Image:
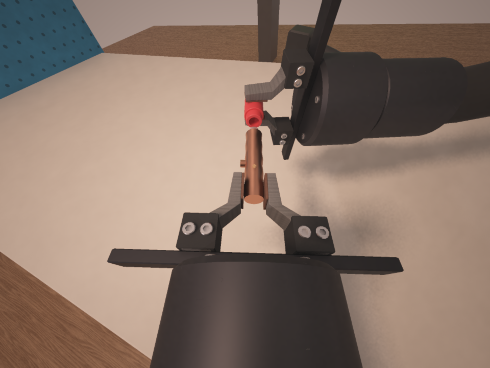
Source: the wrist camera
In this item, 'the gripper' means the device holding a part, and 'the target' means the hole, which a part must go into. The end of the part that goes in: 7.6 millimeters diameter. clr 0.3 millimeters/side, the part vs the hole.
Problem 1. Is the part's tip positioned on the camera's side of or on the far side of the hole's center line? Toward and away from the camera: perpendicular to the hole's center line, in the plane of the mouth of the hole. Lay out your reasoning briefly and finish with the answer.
Tip at (253, 130), hole at (254, 121)
Gap along the axis ≈ 7.2 mm
Pushed straight in, it lands at (253, 124)
Its miss has a component of 2.6 px away from the camera
Scale that way ≈ 1.06 px/mm
Offset = 2.6 / 1.06 = 2.5 mm
Final answer: far side
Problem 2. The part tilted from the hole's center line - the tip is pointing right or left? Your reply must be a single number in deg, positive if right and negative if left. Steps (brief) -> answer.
Tip at (253, 130)
50 mm back along its center line: (253, 184)
If it were straight, that would be at (254, 184)
The difference has a component of 0.4 px left
At about 1.62 px/mm, that's 0.4 / 1.62 = 0.2 mm
Its back end leans asin(0.2 / 50) = 0° that way
Final answer: 0
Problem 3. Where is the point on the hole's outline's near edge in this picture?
(253, 117)
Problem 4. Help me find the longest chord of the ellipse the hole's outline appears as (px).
10
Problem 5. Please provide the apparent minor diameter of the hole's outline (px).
9
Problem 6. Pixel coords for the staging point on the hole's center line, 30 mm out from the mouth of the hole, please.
(254, 149)
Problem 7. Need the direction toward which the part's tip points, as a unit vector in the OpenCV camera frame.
[0.03, -0.84, 0.55]
